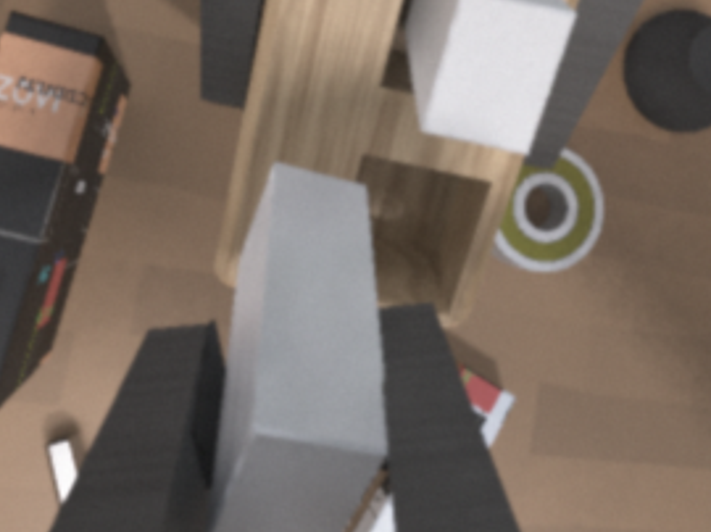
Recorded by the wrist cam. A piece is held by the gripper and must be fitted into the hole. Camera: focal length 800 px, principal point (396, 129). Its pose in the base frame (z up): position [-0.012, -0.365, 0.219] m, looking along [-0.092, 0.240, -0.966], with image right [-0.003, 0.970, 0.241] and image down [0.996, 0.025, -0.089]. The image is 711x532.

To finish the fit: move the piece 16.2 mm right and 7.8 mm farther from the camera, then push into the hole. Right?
No. Swing the piece's rear end 3 deg left and 8 deg closer to the camera, pivoting on its tip. Turn it 6 deg counterclockwise, as seen from its rear end. Then make that move, and push it straight in.
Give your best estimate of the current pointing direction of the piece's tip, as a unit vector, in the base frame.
[-0.59, 0.11, -0.80]
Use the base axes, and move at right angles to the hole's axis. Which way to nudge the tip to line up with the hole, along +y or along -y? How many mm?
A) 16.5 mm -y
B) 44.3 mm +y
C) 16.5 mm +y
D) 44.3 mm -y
C
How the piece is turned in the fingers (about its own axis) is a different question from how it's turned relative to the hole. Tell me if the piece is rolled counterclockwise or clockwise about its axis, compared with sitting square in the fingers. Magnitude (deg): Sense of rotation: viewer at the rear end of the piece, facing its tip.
Clockwise, 24 deg
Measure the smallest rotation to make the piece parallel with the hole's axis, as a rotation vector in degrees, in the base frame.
[3, -8, -3]
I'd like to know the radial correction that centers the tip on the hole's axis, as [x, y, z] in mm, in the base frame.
[7.1, 16.5, -0.5]
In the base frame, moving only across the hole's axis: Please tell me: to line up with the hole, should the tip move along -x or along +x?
+x
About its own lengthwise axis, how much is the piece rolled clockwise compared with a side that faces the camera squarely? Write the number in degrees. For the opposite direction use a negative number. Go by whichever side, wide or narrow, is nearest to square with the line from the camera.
16
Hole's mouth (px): (407, 238)
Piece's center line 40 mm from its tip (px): (295, 458)
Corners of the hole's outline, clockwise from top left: (361, 153), (493, 181), (448, 315), (325, 291)
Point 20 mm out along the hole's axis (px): (414, 313)
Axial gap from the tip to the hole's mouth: 8.8 mm
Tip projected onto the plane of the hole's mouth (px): (305, 193)
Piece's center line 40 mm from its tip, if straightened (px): (271, 419)
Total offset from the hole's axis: 18.0 mm
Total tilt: 9 deg
